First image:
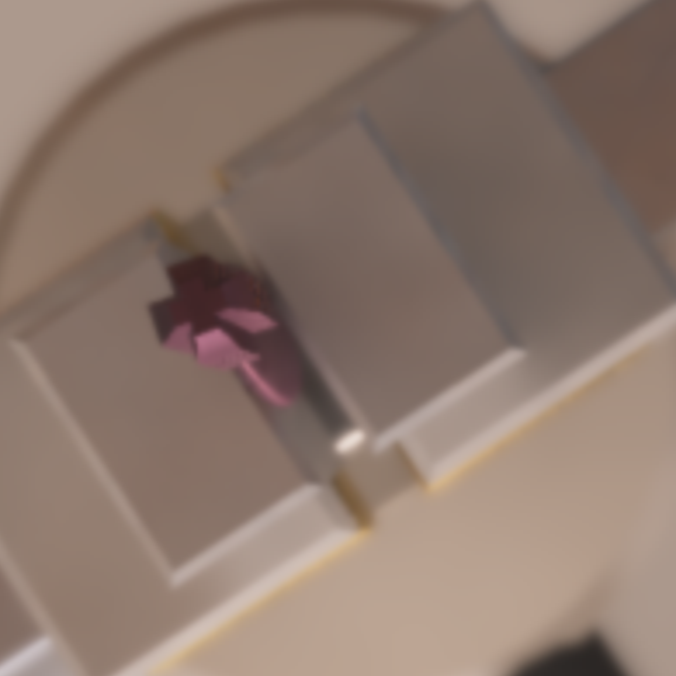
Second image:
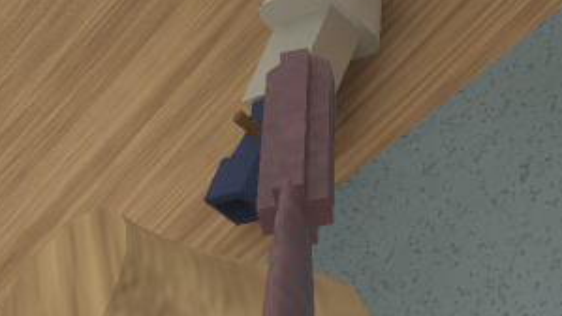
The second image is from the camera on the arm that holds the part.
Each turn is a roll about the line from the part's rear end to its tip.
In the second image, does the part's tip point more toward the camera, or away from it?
Away

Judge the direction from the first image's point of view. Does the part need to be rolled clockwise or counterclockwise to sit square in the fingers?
Counterclockwise

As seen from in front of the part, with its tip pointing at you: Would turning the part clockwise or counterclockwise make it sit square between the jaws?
Counterclockwise

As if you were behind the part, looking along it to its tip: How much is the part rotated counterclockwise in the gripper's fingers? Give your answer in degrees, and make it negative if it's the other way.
14
